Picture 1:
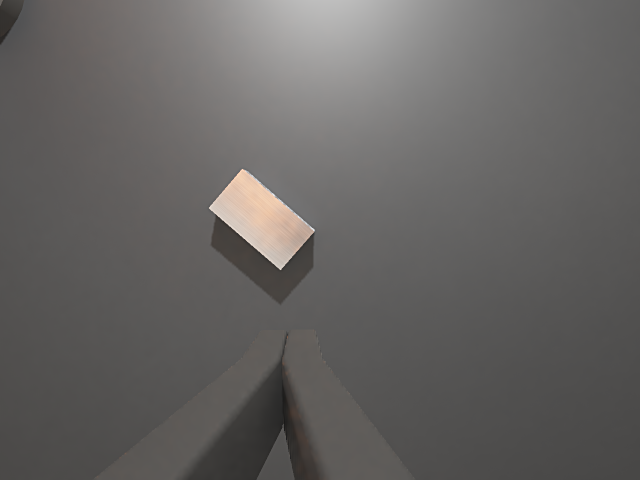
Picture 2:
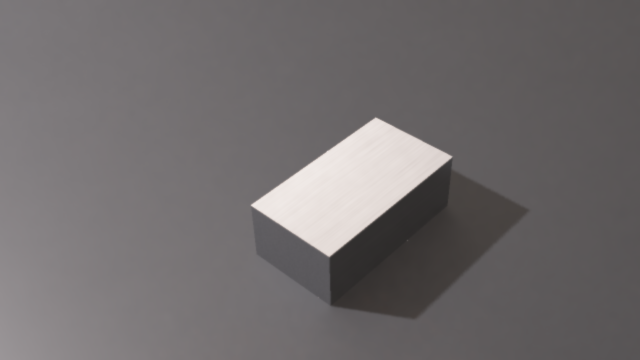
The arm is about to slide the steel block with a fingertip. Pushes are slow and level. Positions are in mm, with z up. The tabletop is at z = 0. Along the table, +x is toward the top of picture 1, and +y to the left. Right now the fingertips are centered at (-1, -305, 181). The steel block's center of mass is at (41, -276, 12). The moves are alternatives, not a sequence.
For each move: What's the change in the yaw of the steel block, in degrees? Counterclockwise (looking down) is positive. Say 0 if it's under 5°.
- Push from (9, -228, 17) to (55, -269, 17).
-48
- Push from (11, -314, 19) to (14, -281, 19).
-28
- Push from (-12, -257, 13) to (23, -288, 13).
32
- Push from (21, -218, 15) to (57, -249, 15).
-29
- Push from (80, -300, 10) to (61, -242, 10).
40
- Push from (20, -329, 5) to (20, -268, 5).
-31
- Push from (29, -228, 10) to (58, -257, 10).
-38
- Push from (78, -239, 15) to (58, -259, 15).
0
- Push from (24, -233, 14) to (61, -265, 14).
-48
